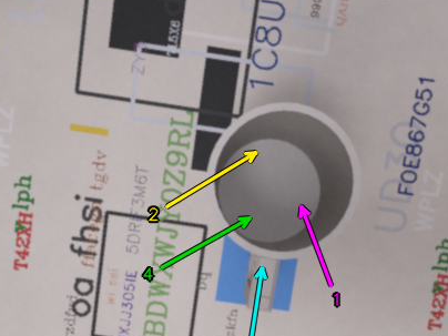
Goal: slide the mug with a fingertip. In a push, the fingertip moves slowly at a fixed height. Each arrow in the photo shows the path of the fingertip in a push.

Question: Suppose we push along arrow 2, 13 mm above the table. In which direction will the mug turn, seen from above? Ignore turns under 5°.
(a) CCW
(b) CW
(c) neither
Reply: b

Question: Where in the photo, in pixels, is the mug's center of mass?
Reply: (272, 199)

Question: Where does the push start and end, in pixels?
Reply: From (167, 206) to (255, 152)
